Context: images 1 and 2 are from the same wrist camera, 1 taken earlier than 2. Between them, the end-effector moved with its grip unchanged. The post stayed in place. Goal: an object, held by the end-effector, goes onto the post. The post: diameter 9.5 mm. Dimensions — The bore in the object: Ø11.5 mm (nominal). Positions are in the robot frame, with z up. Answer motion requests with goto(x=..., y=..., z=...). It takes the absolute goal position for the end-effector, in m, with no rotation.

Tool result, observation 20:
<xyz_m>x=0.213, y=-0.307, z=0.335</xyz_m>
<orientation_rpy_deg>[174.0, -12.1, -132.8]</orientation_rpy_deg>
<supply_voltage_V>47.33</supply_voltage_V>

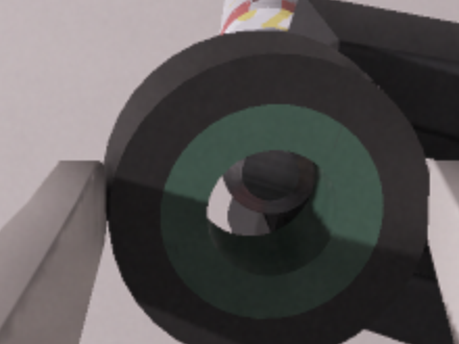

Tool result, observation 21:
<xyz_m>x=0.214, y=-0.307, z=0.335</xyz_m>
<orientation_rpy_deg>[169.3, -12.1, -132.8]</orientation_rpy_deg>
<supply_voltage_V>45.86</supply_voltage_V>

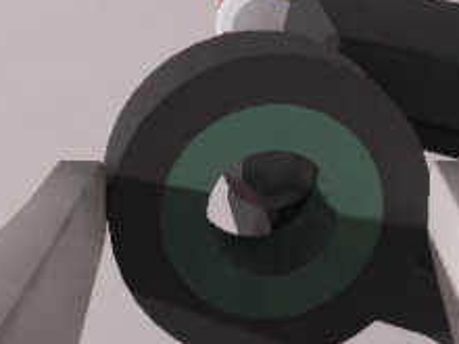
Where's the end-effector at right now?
x=0.214, y=-0.307, z=0.335

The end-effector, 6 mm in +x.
goto(x=0.220, y=-0.307, z=0.335)

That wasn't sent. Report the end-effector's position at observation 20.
x=0.213, y=-0.307, z=0.335
